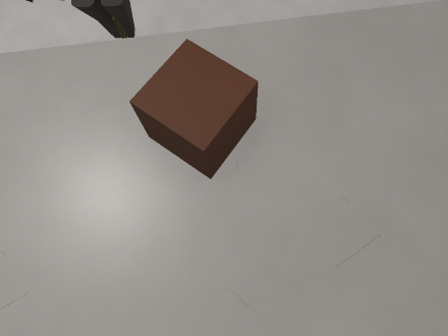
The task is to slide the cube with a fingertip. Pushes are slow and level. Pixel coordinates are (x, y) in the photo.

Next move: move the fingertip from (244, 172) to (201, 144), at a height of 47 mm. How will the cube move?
It slides, and turns clockwise by about 15° (seen from above).
